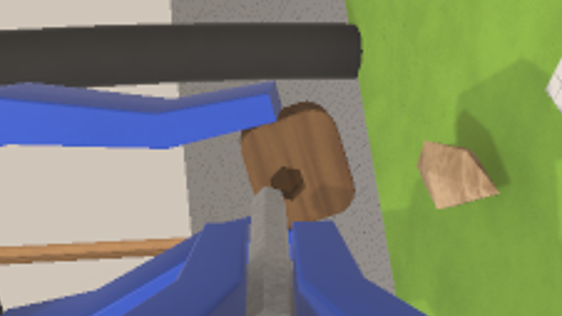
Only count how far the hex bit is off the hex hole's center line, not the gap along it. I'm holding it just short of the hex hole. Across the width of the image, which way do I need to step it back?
To the right.
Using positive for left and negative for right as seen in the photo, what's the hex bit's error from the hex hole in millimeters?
+5 mm
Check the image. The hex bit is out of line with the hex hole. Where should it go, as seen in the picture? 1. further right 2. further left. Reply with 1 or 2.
1
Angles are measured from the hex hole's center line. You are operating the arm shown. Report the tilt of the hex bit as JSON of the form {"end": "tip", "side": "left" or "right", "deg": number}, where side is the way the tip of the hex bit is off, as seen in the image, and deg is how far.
{"end": "tip", "side": "right", "deg": 2.4}
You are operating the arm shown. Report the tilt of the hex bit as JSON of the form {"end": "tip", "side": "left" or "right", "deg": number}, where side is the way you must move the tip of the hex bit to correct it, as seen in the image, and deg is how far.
{"end": "tip", "side": "left", "deg": 2.4}
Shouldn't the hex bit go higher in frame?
Yes
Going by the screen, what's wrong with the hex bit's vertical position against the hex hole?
It's low
